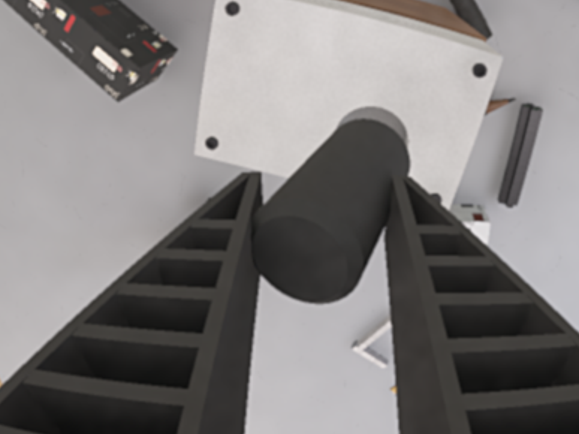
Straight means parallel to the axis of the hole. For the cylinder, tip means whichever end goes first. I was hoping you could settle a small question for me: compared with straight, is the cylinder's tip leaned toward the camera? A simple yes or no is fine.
Yes

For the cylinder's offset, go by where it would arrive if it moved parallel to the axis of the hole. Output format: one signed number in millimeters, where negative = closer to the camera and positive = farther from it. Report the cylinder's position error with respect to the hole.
-6.8

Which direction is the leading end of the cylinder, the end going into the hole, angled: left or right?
right
